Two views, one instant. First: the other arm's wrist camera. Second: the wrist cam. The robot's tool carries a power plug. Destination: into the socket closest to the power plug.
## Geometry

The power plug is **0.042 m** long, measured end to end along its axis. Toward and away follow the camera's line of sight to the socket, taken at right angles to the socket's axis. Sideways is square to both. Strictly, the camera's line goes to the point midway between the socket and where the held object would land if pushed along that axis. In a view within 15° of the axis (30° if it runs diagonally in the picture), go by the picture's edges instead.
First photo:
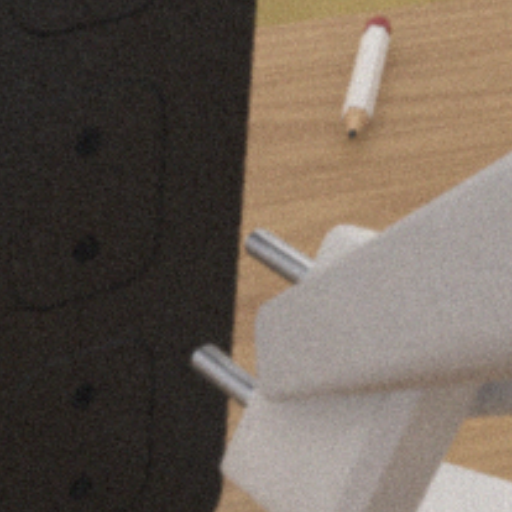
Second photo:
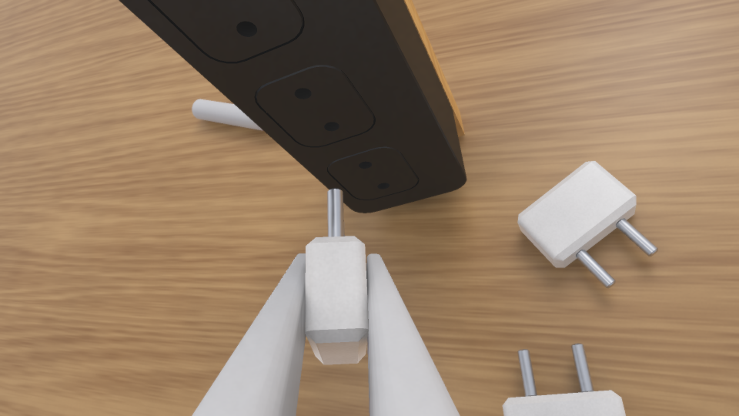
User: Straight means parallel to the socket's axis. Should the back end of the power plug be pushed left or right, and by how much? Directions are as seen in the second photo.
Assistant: Right, 2°
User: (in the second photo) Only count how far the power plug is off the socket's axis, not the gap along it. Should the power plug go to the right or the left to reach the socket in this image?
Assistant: The left
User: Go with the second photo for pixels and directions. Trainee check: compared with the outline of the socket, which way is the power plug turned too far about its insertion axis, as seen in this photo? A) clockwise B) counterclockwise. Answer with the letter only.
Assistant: A
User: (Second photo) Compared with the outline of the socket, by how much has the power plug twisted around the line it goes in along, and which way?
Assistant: Clockwise, 25°.
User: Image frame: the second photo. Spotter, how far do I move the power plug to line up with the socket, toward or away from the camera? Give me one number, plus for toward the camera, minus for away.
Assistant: +2.5 mm
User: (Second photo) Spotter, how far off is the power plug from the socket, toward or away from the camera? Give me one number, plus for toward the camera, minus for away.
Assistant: -2.5 mm
